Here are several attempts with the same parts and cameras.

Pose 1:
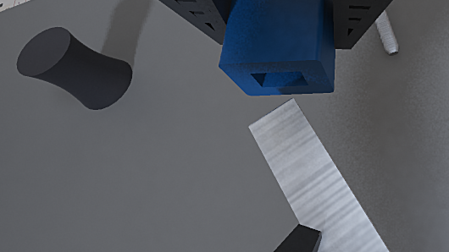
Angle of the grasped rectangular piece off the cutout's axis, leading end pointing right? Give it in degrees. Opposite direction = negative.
-31.7
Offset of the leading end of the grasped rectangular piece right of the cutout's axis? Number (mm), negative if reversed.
0
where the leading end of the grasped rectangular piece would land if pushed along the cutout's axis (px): (280, 79)

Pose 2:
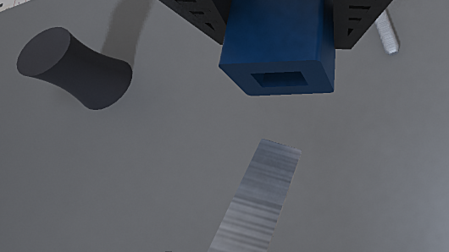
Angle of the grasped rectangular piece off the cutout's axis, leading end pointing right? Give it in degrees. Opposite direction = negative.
13.6
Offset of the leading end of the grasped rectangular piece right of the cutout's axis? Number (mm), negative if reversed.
2
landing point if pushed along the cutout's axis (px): (284, 109)

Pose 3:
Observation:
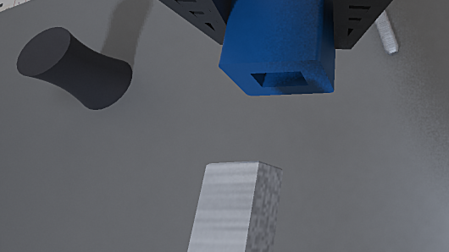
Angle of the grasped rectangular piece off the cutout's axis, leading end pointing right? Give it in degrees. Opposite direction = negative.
1.7
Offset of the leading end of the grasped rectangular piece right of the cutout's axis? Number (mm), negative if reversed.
-5
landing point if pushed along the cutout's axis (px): (261, 57)

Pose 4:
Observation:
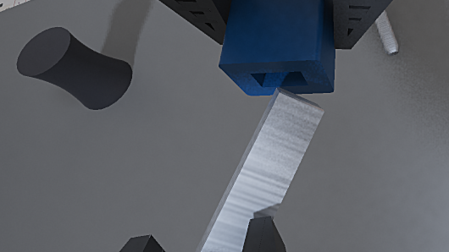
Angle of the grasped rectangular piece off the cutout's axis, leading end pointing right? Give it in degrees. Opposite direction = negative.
20.4
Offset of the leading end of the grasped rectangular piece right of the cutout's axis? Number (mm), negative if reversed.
5
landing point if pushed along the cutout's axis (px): (302, 79)

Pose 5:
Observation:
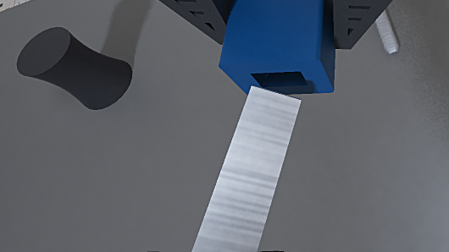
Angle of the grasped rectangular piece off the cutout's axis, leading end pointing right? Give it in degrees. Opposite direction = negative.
11.0
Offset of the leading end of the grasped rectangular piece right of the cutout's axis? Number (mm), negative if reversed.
-1
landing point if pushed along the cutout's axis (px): (277, 75)

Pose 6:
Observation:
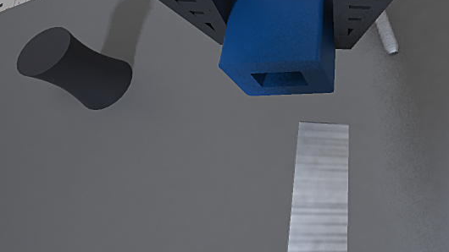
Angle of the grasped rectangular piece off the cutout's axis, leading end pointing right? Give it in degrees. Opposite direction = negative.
0.3
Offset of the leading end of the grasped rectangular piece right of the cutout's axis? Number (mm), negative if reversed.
11
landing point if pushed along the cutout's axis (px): (324, 84)

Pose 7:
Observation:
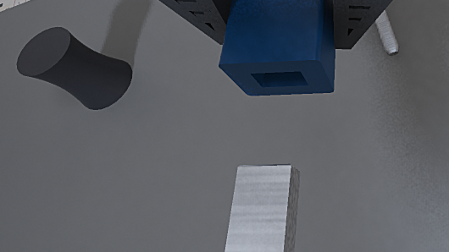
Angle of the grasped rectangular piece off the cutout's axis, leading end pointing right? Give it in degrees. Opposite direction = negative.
0.0
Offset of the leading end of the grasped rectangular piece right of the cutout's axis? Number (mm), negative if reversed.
0
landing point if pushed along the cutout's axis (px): (280, 79)

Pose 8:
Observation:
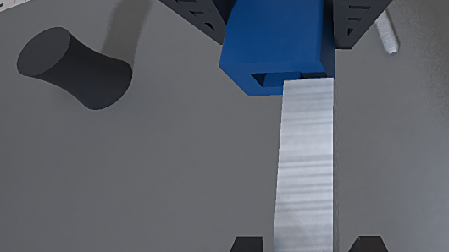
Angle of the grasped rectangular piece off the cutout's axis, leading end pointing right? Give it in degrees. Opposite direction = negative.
-2.2
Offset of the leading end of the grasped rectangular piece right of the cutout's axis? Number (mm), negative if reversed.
8
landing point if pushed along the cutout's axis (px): (312, 75)
